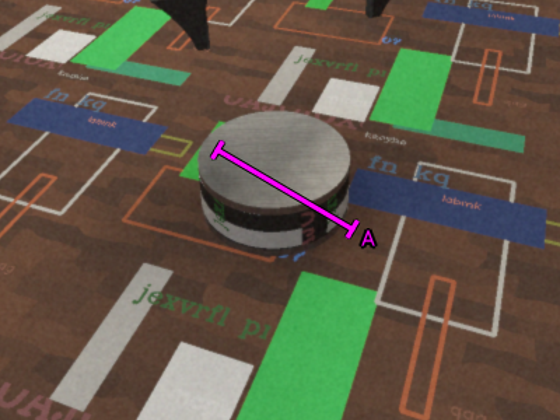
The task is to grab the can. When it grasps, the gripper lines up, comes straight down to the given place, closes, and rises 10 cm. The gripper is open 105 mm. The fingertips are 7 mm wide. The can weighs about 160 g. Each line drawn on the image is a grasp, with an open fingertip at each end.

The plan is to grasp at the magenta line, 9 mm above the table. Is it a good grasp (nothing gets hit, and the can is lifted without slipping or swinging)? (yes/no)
yes
